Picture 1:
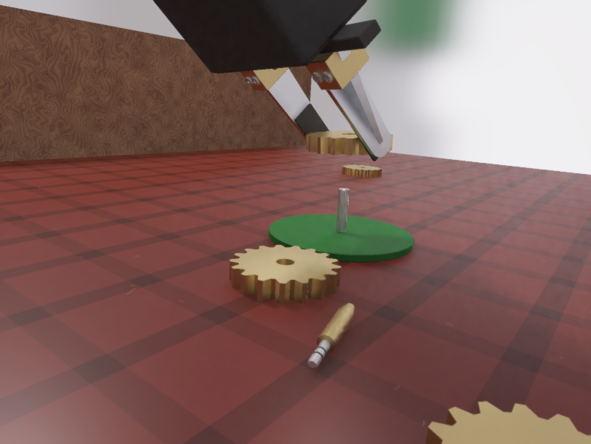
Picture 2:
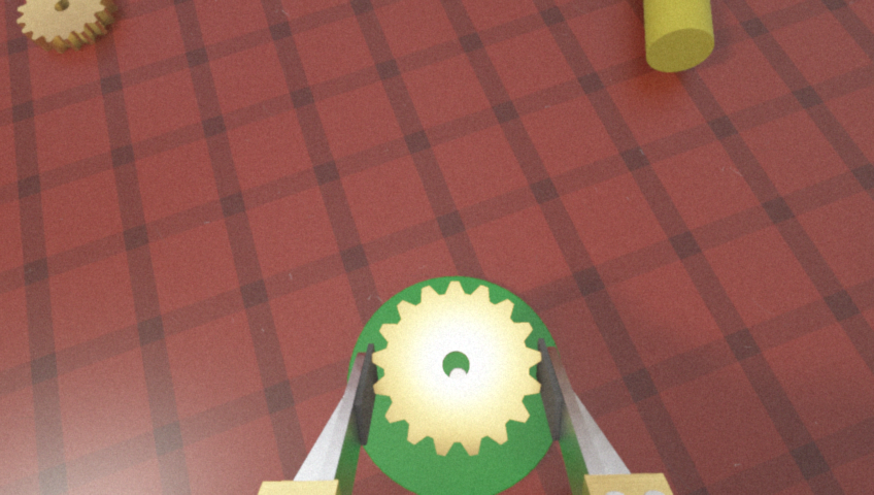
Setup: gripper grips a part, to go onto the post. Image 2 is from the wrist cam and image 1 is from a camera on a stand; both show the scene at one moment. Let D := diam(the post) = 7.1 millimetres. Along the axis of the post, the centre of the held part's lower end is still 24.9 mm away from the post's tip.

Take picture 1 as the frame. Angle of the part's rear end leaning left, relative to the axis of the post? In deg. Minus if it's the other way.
+3

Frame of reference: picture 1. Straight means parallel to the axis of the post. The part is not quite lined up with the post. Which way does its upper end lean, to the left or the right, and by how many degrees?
To the left, 3°

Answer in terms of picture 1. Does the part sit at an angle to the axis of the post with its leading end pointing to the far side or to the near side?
Far side

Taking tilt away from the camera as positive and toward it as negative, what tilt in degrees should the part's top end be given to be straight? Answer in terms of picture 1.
+3°

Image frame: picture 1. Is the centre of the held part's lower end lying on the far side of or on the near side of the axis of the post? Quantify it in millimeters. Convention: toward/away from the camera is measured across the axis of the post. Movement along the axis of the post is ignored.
1 mm to the far side

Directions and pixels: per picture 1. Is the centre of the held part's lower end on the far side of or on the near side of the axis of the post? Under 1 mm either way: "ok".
Far side
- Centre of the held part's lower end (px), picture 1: (348, 149)
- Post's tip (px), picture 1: (344, 188)
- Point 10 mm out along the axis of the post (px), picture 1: (345, 173)
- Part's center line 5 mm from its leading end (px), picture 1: (348, 141)
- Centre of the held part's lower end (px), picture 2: (456, 366)
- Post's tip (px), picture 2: (458, 377)
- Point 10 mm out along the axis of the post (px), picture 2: (458, 374)
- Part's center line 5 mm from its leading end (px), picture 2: (456, 365)
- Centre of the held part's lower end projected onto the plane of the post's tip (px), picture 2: (456, 373)
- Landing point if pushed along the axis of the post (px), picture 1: (345, 188)
